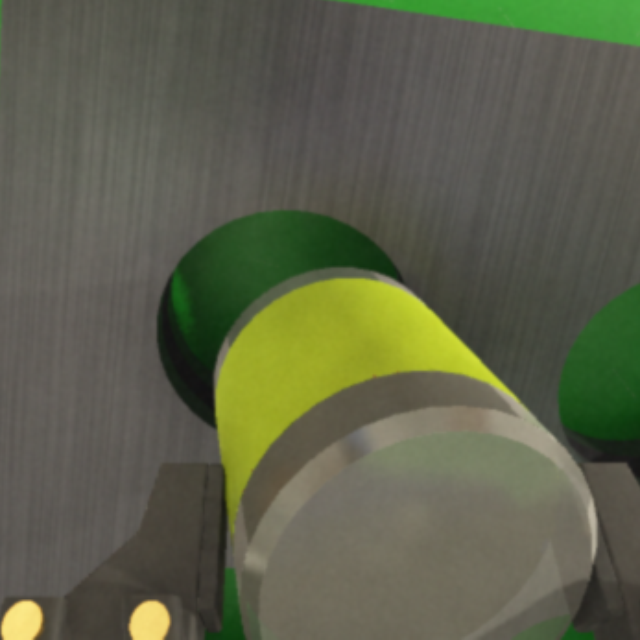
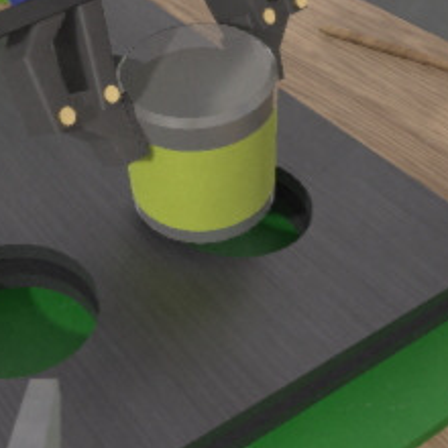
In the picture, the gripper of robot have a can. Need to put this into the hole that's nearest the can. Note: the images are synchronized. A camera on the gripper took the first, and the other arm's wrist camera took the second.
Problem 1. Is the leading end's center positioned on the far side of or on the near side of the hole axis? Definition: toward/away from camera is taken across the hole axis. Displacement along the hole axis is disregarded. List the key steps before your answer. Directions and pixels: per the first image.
The first image: leading end at (329, 374), hole at (285, 334)
The second image: leading end at (203, 192), hole at (233, 202)
Let g be the gap along the axis, d the offset away from the first image's camera, and s the offset to the right in the first image
s ≈ 8.2 mm
In the first image it looks 7.9 mm out along the axis: 0.44 g + 0.9 d - 0.06 s = 7.9
In the second image it looks 2.0 mm out along the axis: 0.76 g + 0.36 d - 0.54 s = 2.0
Solving: g = 5.3 mm, d = 6.8 mm
Final answer: far side
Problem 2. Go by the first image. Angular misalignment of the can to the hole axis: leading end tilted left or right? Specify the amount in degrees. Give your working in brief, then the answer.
Leading end at (329, 374)
50 mm back along its center line: (424, 572)
If it were straight, that would be at (360, 578)
The difference has a component of 65.8 px right
At about 8.05 px/mm, that's 65.8 / 8.05 = 8.2 mm
Its tail end leans asin(8.2 / 50) = 9° that way, so its leading end points left
Final answer: left, 9 degrees
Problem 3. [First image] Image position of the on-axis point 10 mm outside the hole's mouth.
(286, 358)
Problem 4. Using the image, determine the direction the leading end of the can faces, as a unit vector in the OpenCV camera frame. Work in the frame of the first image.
[-0.16, -0.23, 0.96]
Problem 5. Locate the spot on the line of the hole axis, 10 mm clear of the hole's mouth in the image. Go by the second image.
(235, 179)
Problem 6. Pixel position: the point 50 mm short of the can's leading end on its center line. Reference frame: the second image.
(194, 74)
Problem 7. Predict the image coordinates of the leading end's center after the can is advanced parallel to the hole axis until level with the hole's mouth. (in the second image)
(202, 204)
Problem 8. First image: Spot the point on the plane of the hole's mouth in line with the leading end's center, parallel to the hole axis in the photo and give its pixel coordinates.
(327, 361)
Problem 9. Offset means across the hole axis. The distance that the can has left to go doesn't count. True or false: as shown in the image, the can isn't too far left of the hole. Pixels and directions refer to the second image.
False
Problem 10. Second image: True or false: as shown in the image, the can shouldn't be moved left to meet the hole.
True
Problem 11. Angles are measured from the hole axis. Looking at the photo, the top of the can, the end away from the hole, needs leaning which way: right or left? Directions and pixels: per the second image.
right
